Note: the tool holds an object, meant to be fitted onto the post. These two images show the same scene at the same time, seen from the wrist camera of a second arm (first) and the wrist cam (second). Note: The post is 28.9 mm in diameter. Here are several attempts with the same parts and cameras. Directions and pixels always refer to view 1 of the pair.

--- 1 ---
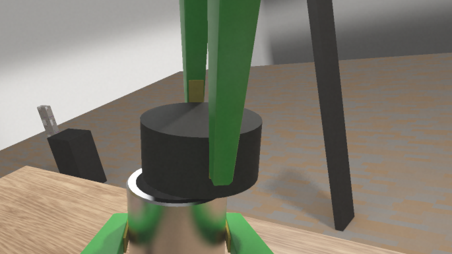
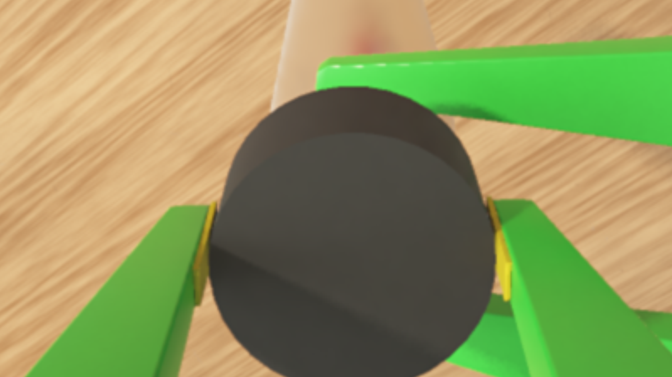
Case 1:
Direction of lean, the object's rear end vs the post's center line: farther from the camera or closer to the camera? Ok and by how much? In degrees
0.0°

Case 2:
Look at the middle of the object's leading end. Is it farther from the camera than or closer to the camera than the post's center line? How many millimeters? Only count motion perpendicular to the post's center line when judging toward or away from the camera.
3.0 mm farther

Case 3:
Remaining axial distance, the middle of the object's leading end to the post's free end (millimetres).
1.1 mm

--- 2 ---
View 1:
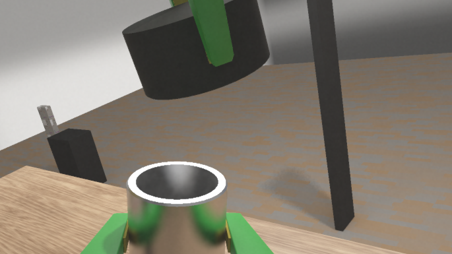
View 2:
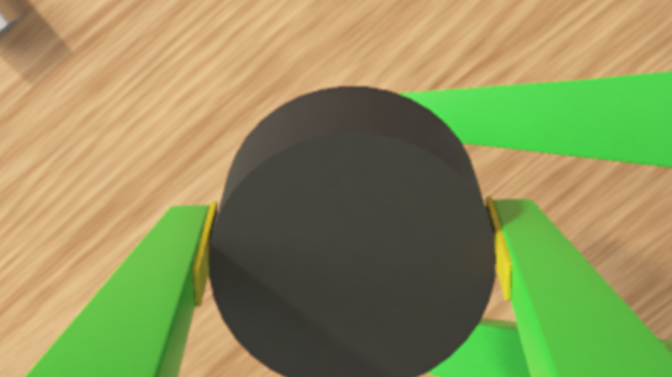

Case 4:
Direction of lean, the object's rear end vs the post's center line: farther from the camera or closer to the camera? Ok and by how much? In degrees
4.2° closer

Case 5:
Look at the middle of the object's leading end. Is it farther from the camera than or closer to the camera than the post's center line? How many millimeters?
0.8 mm farther

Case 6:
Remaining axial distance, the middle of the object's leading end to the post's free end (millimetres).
30.6 mm

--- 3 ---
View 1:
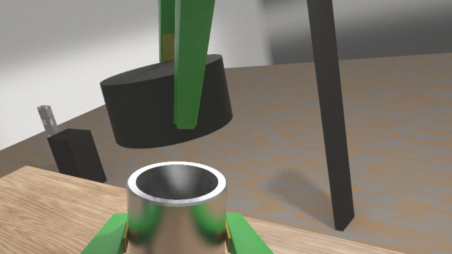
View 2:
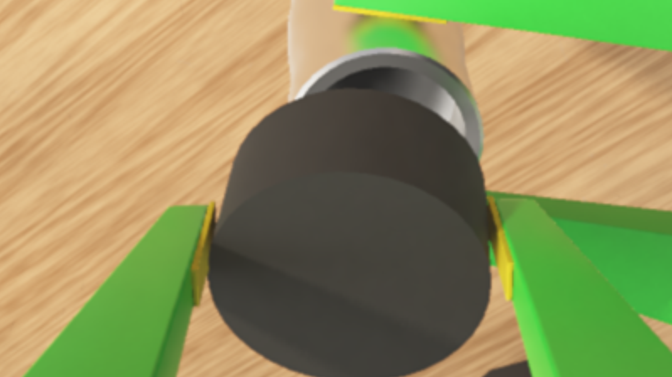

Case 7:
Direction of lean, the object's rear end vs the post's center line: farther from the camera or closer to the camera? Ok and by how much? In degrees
3.0° farther

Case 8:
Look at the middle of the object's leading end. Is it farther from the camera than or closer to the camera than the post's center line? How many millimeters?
4.0 mm farther

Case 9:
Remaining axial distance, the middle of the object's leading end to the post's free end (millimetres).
14.6 mm
